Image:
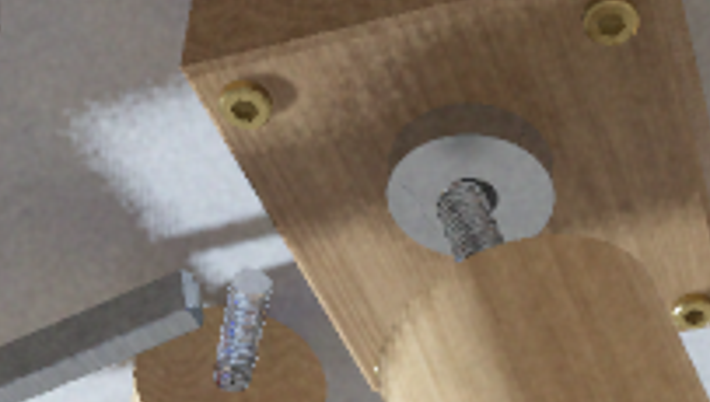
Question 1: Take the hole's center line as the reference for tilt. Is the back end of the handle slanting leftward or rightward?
It slants rightward.
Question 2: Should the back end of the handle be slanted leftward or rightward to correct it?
It should be slanted leftward.
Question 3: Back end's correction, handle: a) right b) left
b
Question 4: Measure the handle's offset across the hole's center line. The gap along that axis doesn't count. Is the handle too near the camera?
Yes
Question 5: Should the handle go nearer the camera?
No
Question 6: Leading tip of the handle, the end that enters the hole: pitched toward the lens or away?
Away
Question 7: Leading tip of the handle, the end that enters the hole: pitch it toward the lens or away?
Toward the lens
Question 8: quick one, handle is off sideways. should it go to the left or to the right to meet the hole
to the right
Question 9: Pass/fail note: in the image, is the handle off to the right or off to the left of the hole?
Off to the left
